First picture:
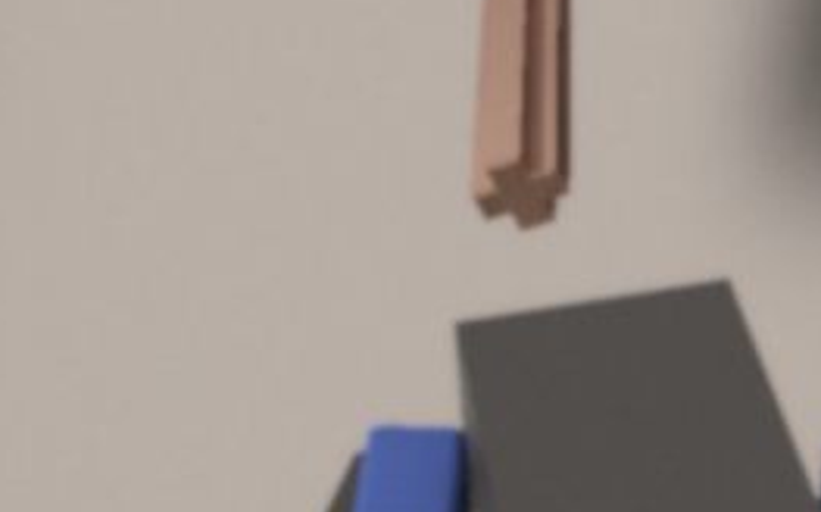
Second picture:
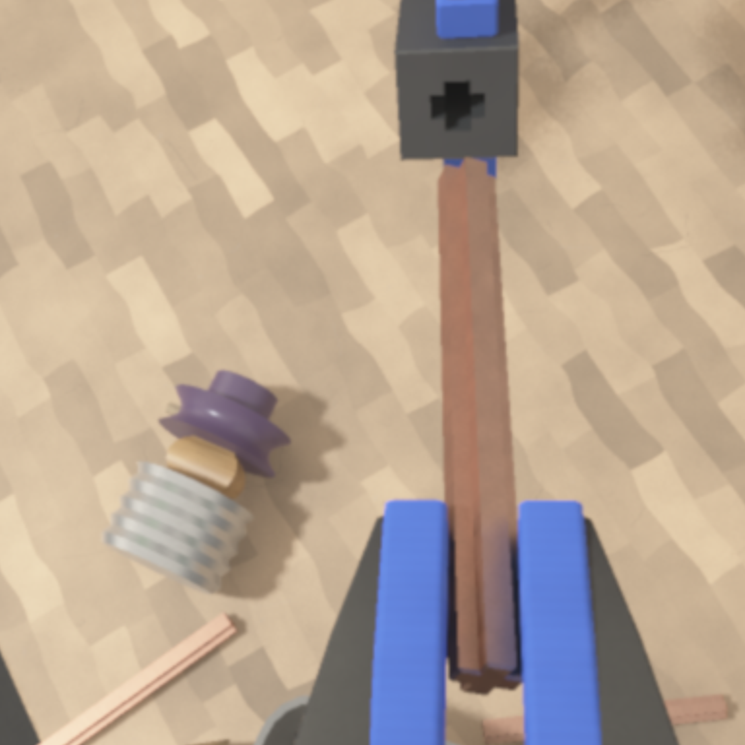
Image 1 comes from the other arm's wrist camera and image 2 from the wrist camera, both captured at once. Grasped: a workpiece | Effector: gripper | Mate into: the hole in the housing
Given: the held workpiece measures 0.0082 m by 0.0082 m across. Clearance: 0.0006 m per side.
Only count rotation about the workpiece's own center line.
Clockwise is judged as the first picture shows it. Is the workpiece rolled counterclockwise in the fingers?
yes

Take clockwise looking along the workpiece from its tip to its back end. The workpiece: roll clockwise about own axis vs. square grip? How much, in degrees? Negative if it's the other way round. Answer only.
-22

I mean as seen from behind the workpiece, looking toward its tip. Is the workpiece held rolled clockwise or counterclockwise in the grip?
clockwise

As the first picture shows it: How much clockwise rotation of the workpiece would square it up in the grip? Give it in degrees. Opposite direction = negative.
+22
